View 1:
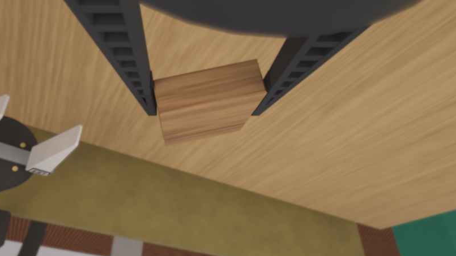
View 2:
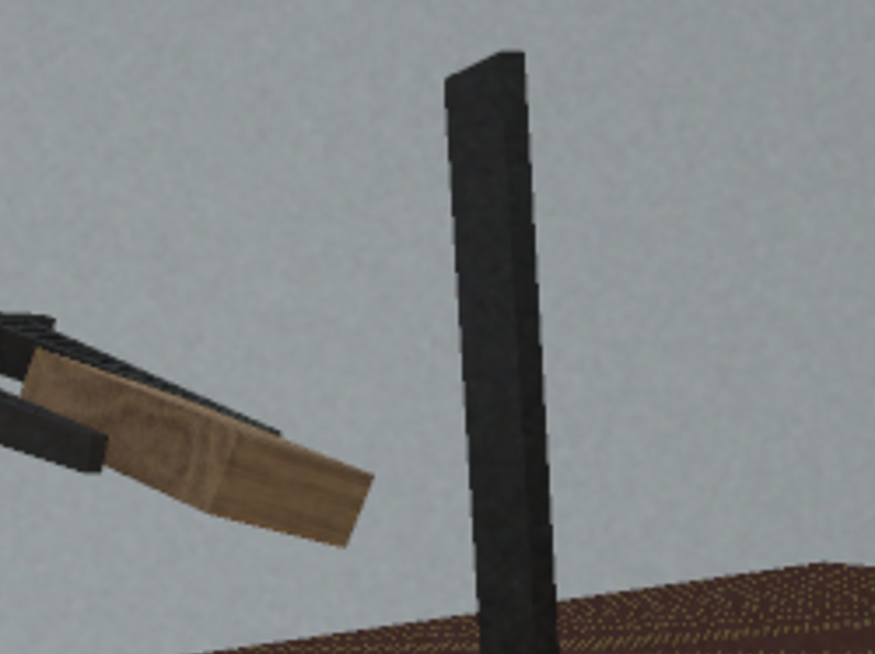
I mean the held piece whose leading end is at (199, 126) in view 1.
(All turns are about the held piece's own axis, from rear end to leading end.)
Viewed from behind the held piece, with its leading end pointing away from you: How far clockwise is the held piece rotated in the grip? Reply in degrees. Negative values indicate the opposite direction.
-13
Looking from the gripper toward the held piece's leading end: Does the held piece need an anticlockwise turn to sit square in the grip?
No
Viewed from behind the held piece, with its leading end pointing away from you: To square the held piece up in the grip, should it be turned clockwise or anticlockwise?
Clockwise
